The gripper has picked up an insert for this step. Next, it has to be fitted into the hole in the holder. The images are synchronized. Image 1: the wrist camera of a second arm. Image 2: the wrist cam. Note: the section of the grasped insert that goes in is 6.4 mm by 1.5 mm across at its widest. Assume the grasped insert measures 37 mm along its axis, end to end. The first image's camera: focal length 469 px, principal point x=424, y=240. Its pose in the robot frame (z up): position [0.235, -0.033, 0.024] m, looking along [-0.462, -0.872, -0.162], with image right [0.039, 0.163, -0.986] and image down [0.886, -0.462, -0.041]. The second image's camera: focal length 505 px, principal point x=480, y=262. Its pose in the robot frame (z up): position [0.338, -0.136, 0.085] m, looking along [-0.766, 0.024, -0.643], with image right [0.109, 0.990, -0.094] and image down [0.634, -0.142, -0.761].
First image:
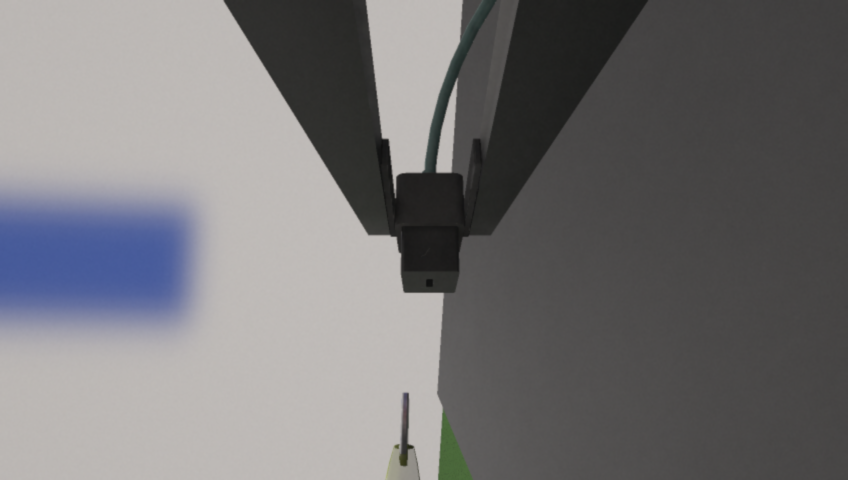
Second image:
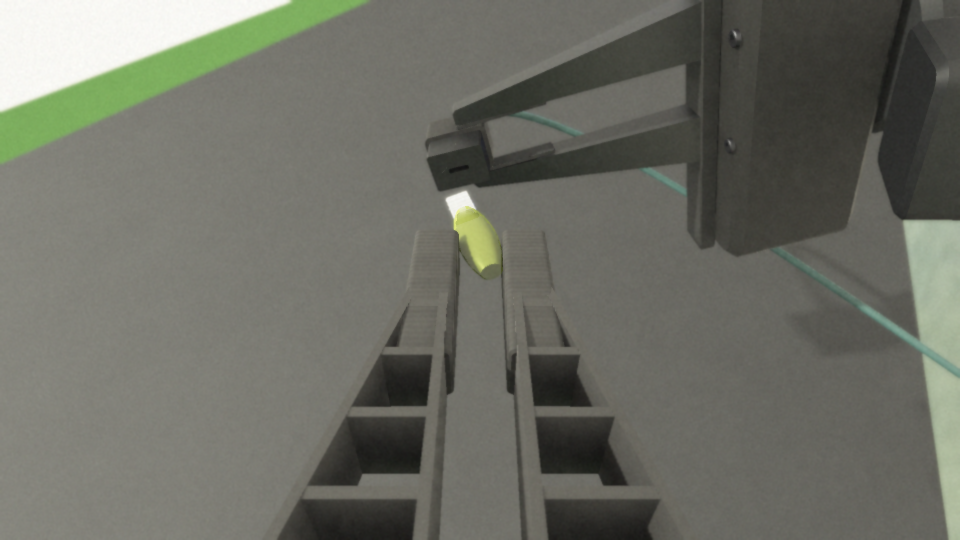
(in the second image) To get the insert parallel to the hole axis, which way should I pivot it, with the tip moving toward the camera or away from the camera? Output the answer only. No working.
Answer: toward

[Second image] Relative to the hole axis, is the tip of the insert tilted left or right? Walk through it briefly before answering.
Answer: Tip at x=456, y=196
30 mm back along its center line: x=483, y=254
If it were straight, that would be at x=452, y=265
The difference has a component of 30.7 px right
At about 4.36 px/mm, that's 30.7 / 4.36 = 7.0 mm
Its rear end leans asin(7.0 / 30) = 13° that way, so its tip points left
Answer: left

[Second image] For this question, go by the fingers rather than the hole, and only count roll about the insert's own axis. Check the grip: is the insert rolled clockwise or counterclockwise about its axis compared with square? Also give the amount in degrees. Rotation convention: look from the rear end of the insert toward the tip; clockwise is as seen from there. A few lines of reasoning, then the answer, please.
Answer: Across its tip, its midline runs from x=446, y=200 to x=467, y=192
Square in the fingers, that would run from x=445, y=197 to x=468, y=195
So it's rolled about 16° counterclockwise
Answer: 16° counterclockwise

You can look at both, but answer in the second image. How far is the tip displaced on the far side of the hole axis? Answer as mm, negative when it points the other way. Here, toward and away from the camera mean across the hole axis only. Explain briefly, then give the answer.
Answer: The second image: tip at x=456, y=196, hole at x=458, y=169
The first image: tip at x=405, y=397, hole at x=429, y=283
Let g be the gap along the axis, d the offset away from the second image's camera, and s the offset to the right in the second image
s ≈ 0.0 mm
In the second image it looks 7.5 mm out along the axis: 0.48 g + 0.88 d = 7.5
In the first image it looks 24.3 mm out along the axis: 0.96 g + 0.1 d - 0.26 s = 24.3
Solving: g = 25.9 mm, d = -5.6 mm
Answer: -5.6

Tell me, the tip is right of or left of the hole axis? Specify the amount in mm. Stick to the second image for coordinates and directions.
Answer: 0.0 mm
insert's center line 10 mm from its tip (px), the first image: x=404, y=446
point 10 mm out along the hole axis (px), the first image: x=429, y=324
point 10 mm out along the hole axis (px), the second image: x=457, y=184
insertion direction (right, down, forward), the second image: [0.00, -0.63, 0.78]
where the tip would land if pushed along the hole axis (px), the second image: x=459, y=153
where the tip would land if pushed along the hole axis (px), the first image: x=407, y=280
